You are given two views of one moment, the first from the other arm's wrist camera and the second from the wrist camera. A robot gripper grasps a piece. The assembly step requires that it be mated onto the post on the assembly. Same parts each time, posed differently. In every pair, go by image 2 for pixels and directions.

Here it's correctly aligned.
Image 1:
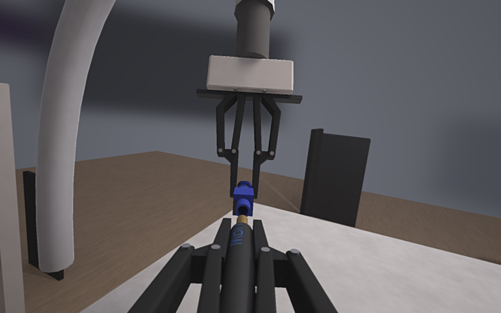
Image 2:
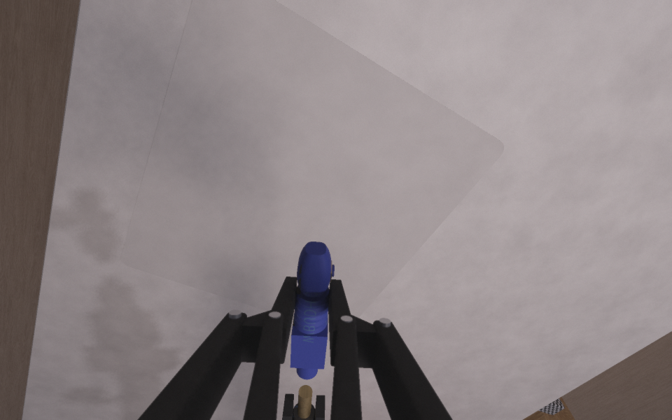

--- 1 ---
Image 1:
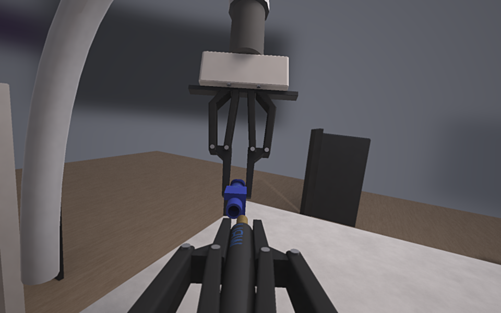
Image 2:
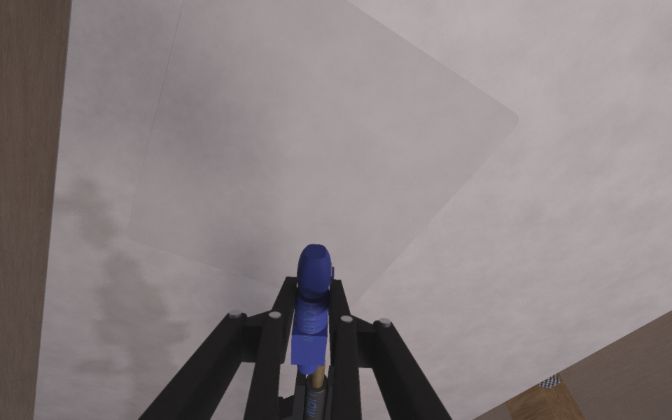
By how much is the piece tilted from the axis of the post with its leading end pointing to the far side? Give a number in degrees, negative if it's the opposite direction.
0
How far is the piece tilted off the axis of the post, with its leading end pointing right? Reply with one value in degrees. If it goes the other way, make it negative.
0
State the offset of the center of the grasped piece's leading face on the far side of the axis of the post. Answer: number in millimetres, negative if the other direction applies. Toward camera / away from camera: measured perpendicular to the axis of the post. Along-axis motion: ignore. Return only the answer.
-5.6
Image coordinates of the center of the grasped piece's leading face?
[307, 364]
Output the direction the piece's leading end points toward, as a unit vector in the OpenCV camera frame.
[-0.09, 0.84, 0.54]
